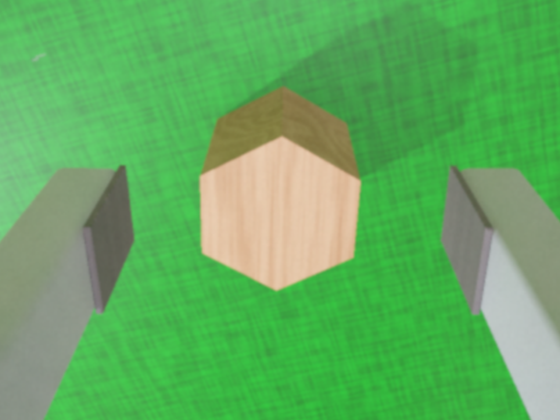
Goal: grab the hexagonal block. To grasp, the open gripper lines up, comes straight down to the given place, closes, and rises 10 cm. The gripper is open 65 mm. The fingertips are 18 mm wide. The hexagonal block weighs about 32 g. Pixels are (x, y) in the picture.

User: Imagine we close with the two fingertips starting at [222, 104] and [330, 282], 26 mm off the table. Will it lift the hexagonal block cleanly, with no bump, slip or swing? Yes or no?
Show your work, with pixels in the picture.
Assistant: Way in: clear.
The fingers overlap it by 10 mm from their tips.
Width at the pads: 40 mm
Once gripped, the pads press on it head-on.
Weight: about 32 g
Center of mass: [280, 182], 1 mm horizontally from the middle of where it's gripped
The pads can hold that.
Answer: Yes
